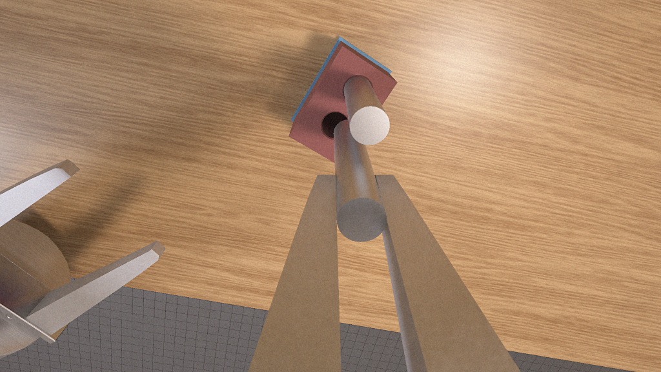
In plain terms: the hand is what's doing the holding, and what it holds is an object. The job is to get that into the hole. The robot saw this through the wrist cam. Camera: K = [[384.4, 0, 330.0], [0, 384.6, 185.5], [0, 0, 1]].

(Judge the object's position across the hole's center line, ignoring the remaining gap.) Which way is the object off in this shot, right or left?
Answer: It's off to the right.
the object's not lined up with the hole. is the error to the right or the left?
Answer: to the right
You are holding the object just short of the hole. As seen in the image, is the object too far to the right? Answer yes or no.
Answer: Yes
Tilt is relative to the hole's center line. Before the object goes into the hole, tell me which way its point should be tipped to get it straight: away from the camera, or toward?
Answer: Toward
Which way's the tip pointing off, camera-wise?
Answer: Away from the camera.
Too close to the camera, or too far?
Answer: Too far.
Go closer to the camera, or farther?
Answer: Closer.
